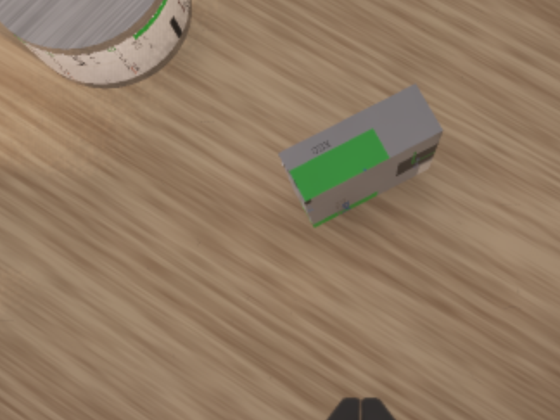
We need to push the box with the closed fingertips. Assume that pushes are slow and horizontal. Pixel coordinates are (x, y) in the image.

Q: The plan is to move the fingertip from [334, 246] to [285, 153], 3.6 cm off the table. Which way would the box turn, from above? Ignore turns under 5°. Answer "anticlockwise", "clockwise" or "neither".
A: clockwise

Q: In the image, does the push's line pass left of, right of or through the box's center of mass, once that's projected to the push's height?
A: Left of it

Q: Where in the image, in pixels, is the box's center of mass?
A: [360, 161]
